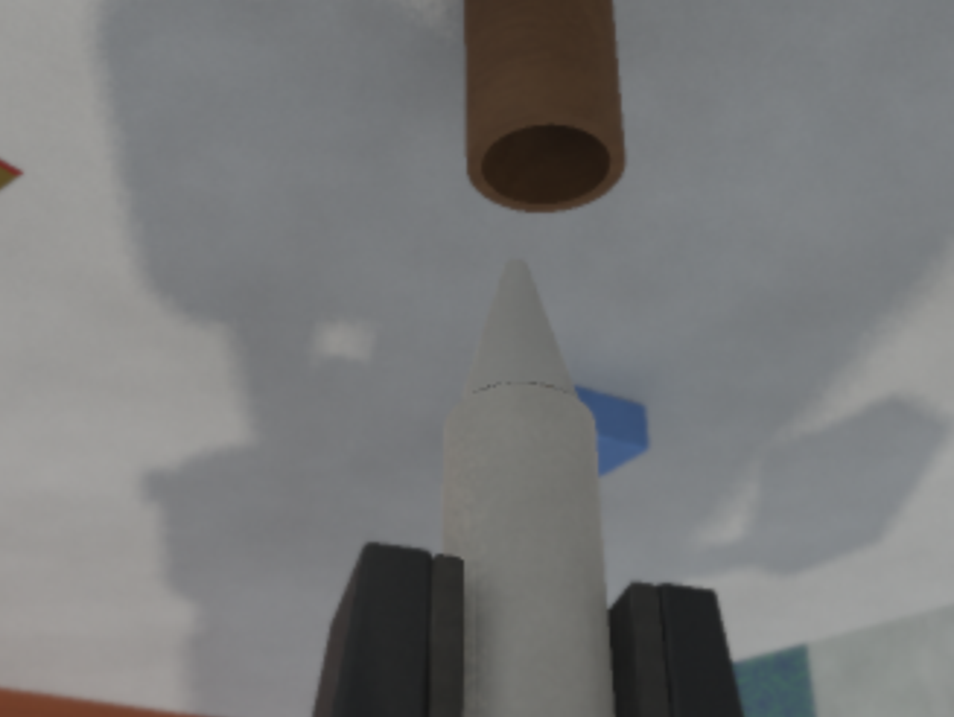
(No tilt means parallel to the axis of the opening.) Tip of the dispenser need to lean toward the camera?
Yes
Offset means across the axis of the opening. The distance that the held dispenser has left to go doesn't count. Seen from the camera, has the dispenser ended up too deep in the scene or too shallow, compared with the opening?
Too shallow
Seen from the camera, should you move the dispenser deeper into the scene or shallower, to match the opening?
Deeper
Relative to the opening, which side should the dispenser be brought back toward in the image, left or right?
Right
